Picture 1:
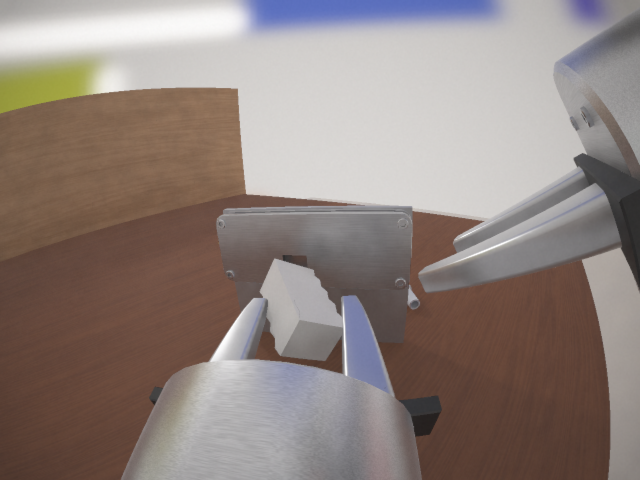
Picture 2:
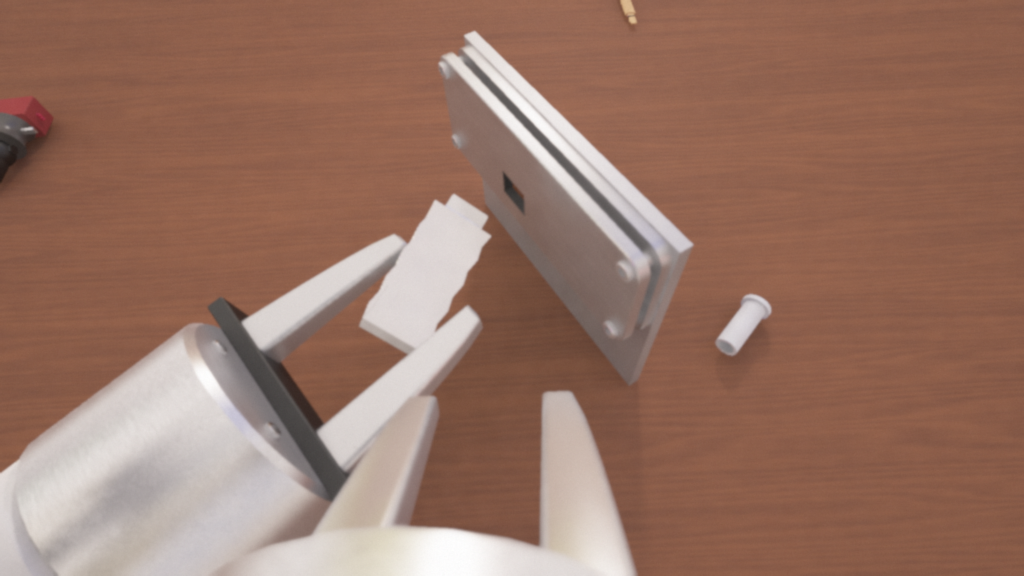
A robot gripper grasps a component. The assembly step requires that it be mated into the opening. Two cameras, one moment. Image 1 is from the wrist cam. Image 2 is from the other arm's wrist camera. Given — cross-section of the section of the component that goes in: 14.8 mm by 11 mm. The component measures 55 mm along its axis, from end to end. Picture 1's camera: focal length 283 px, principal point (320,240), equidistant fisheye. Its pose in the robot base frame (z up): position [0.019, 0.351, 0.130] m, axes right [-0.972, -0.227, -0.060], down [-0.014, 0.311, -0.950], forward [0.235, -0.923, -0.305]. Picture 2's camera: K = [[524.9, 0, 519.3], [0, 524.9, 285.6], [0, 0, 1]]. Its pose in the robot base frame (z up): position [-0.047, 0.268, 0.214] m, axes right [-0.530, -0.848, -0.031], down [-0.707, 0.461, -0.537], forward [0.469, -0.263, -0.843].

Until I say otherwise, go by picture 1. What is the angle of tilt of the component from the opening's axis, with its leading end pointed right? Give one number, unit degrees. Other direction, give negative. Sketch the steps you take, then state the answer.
Leading end at (283,273)
50 mm back along its center line: (310,334)
If it were straight, that would be at (241,324)
The difference has a component of 62.0 px right
At about 2.37 px/mm, that's 62.0 / 2.37 = 26.2 mm
Its back end leans asin(26.2 / 50) = 32° that way, so its leading end points left
Answer: -32
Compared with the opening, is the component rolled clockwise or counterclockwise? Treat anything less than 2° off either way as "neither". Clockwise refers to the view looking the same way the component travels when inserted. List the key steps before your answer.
Across its leading end, its midline runs from (271,269) to (294,276)
Matched to the opening, that would run from (270,275) to (295,270)
So it's rolled about 30° clockwise
Answer: Clockwise
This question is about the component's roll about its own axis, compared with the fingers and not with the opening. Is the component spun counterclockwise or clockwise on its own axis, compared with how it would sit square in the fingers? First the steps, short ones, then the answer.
Across its leading end, its midline runs from (271,269) to (294,276)
Square in the fingers, that would run from (270,276) to (295,270)
So it's rolled about 32° clockwise
Answer: Clockwise
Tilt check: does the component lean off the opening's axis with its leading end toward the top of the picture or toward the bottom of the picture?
Up
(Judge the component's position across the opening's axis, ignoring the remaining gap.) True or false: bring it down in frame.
True
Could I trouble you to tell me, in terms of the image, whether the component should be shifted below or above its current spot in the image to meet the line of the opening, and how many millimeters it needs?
Below, 2.9 mm
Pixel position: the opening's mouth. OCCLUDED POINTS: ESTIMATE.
(295,264)
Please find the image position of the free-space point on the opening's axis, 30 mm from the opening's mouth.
(277,286)
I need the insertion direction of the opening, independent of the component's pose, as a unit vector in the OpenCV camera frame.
[0.23, -0.31, 0.92]
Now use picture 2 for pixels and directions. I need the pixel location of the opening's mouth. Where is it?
(513,193)
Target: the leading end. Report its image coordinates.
(467,210)
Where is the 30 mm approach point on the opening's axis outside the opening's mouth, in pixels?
(444,227)
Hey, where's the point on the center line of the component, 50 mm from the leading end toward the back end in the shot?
(396,326)
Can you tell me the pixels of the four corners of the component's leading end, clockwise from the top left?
(454,194), (487,215), (479,225), (447,204)
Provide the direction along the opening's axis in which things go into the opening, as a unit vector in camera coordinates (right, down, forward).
[0.85, -0.46, 0.26]
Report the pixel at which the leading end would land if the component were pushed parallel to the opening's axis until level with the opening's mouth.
(513,187)
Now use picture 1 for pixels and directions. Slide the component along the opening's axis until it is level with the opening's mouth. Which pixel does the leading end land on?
(294,259)
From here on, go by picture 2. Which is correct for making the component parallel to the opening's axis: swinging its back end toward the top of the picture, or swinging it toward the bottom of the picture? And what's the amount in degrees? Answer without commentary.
Up, 29°
